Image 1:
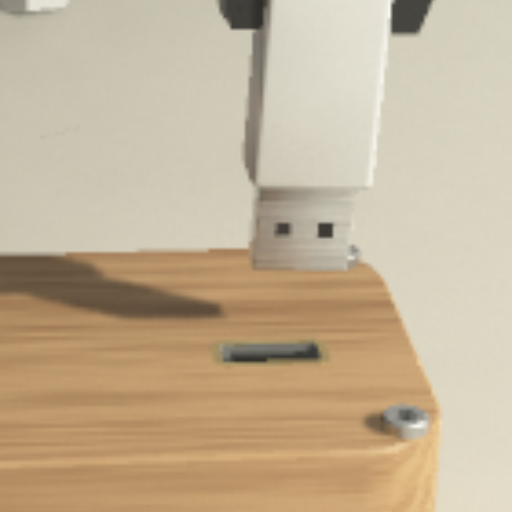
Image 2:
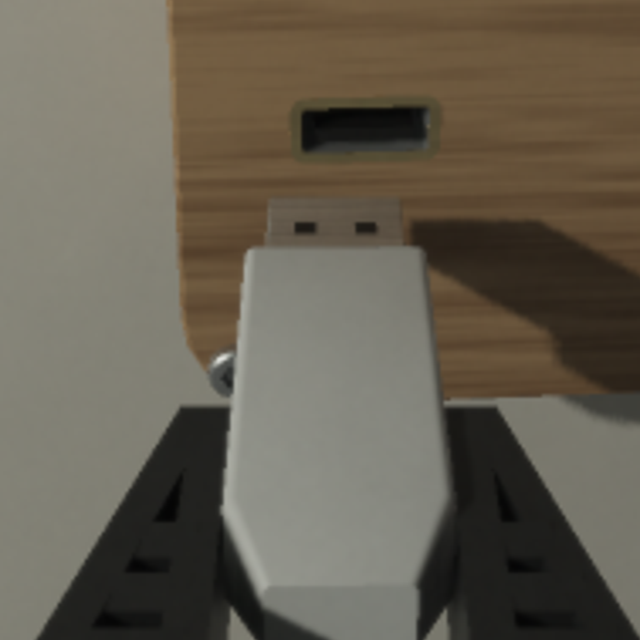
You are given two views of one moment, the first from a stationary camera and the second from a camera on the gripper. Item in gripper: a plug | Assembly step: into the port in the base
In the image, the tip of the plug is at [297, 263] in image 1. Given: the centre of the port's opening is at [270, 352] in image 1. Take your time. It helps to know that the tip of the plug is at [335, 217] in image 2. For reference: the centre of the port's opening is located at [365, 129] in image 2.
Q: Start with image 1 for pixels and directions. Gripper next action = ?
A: Tilt the plug's back end 3° to the left, pivoting on its tip. Shift the plug 3.0 mm to the left and 3.8 mm nearer to the camera. Then push it straight in.
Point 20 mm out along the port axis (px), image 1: [275, 206]
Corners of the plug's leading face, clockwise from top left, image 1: [247, 255], [341, 257], [347, 272], [252, 270]
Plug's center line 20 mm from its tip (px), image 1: [312, 115]
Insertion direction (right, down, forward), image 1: [-0.01, 0.91, 0.42]
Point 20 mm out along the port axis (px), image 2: [382, 240]
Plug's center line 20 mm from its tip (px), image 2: [336, 346]
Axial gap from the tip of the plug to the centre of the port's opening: 10.7 mm
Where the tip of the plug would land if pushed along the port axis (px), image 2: [329, 160]
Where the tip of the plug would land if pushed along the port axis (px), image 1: [294, 340]
